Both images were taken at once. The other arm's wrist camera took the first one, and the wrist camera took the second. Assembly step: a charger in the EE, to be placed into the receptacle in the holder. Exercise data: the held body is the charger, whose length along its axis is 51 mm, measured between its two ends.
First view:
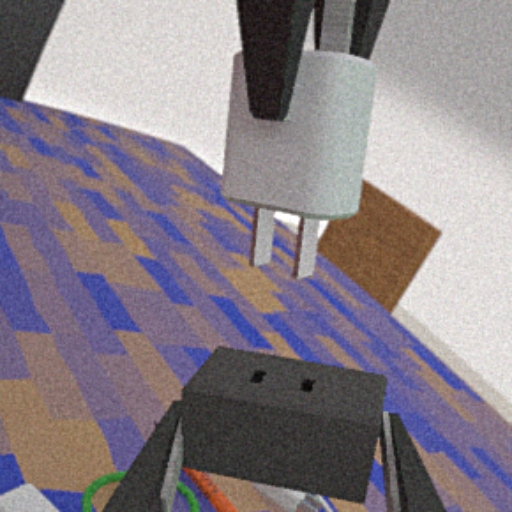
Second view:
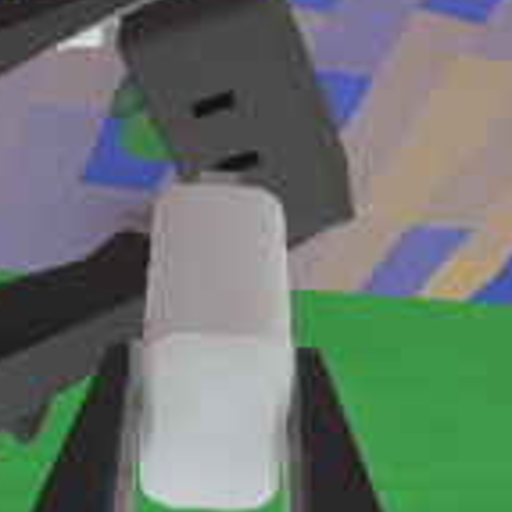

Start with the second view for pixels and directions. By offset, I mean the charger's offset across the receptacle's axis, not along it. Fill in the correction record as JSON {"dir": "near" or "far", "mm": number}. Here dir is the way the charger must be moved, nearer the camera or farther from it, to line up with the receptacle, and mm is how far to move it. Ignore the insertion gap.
{"dir": "far", "mm": 2.9}
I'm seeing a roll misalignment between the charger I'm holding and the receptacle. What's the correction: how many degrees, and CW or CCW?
24° CCW
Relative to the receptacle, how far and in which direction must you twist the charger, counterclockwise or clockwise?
Twist it 24° counterclockwise.
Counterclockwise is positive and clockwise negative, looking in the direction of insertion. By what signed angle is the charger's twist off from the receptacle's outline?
-24°
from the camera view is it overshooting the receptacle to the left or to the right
to the left
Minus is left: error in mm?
-1.2 mm
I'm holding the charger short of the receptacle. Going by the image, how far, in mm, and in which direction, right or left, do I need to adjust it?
1.2 mm, right
